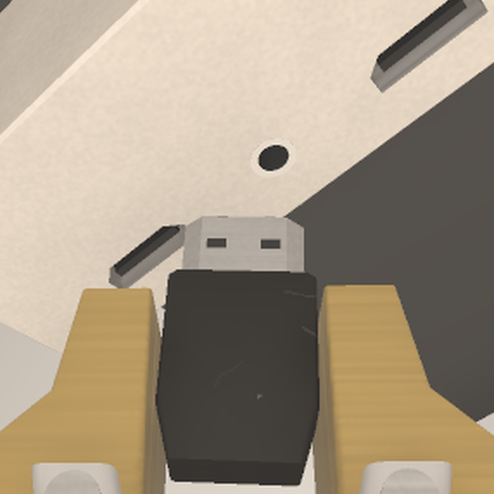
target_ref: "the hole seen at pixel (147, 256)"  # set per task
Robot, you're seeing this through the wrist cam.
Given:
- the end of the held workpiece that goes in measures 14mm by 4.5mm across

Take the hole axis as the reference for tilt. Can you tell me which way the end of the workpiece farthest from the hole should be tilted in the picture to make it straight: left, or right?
Right
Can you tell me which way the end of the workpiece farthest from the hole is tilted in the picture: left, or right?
Left
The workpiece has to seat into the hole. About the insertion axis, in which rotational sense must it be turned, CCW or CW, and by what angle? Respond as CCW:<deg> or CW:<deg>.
CCW:38
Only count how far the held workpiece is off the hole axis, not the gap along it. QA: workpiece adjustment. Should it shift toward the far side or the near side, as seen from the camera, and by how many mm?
Far side, 10.1 mm
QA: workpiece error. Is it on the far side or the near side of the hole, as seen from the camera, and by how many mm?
Near side, 10.1 mm
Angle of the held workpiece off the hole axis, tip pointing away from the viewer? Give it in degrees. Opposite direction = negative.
-6
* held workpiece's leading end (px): (244, 227)
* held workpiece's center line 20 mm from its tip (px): (238, 373)
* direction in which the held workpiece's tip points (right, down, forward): [0.05, -0.84, 0.54]
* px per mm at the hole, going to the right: 7.3
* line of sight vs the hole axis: 44°
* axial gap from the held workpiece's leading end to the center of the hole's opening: 9.9 mm
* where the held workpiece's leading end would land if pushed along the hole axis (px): (228, 176)
